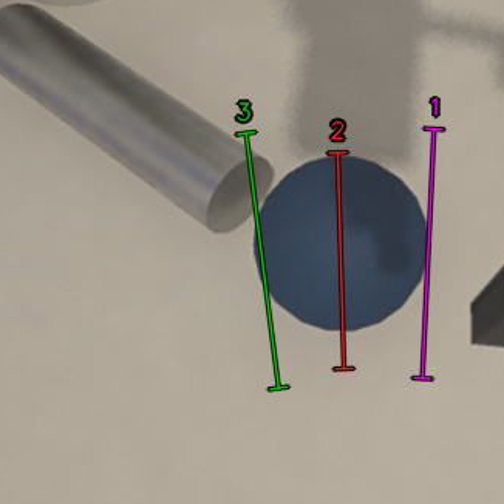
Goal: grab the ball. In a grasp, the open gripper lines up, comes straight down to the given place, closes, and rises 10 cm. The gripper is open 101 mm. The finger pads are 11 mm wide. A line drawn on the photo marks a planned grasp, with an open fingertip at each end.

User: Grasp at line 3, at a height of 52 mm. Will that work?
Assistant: No.
